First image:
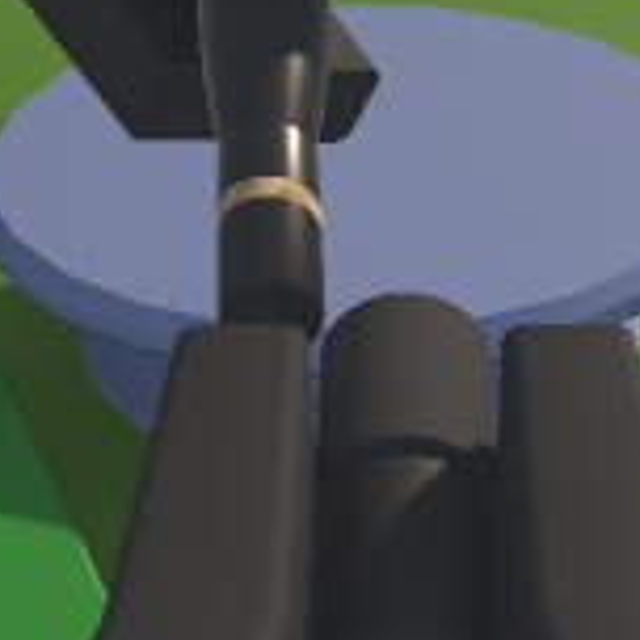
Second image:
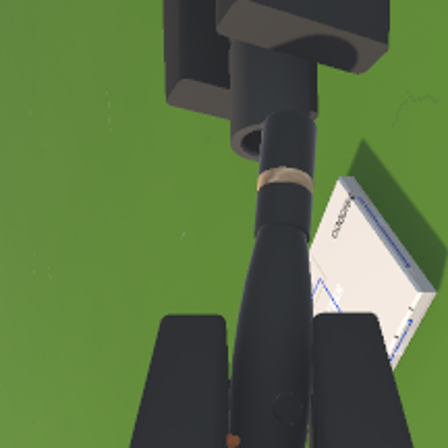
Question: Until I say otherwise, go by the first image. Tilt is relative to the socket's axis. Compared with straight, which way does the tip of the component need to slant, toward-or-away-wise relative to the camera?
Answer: Toward the camera
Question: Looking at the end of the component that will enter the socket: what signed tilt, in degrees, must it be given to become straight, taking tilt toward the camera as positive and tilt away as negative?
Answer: 7°
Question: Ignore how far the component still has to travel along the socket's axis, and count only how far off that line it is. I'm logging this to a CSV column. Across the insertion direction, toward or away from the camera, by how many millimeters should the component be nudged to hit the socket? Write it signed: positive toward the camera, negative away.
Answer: -1.1
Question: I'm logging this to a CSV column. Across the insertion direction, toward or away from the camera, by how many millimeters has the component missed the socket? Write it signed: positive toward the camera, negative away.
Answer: 1.1
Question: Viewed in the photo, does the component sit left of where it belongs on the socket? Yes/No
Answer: Yes
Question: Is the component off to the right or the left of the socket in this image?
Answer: The left
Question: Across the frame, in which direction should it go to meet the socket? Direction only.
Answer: right
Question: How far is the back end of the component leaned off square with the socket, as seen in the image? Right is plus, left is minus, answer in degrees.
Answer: -3°
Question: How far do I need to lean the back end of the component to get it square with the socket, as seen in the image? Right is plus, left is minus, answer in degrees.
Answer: 3°
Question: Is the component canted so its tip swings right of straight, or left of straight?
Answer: Right
